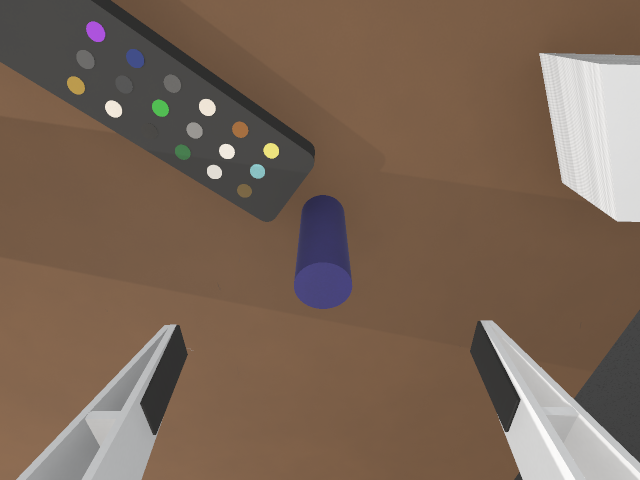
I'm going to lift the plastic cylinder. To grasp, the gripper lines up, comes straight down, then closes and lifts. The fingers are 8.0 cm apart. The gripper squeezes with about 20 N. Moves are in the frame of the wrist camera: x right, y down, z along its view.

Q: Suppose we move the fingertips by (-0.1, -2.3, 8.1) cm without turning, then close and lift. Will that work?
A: Yes
